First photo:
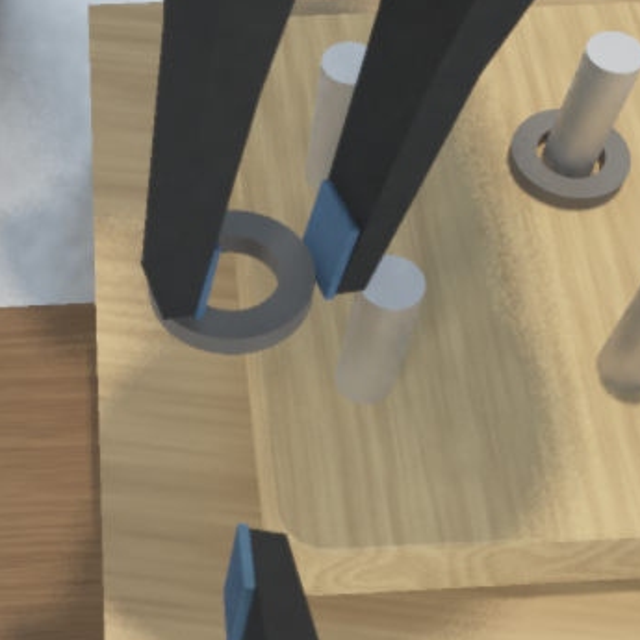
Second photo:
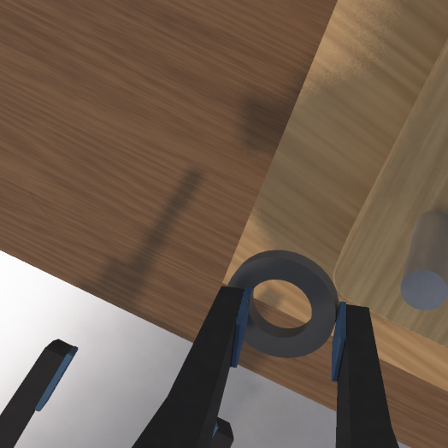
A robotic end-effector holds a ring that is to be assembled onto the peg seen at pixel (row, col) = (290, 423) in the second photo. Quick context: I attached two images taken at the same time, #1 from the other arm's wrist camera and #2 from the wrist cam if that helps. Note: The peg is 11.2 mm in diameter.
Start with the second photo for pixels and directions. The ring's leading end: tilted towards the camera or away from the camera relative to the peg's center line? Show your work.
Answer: If it were straight, the ring would be seen about 37° from end-on
It's seen about 33° from end-on
Its rear end leans 37 - 33 = 4° towards the camera, so its leading end points away from the camera
So: away
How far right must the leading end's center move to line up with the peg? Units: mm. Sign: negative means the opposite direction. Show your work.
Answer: Leading end at (284, 300), peg at (423, 290)
Gap along the axis ≈ 14.2 mm
Pushed straight on, it lands at (300, 268)
Its miss has a component of 124.0 px left
Scale that way ≈ 4.17 px/mm
Offset = 124.0 / 4.17 = 29.7 mm
So: 29.7
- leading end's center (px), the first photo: (230, 289)
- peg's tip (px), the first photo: (392, 282)
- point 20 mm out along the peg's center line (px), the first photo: (413, 207)
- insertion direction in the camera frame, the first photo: [0.00, 0.50, 0.87]
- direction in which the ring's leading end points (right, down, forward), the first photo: [0.02, 0.56, 0.83]
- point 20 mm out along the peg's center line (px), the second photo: (415, 340)
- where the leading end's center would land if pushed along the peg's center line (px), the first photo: (226, 338)
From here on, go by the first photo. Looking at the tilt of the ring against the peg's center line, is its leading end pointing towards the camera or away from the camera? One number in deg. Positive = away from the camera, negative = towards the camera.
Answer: -4
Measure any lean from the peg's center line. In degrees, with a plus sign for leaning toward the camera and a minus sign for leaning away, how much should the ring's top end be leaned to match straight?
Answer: +4°
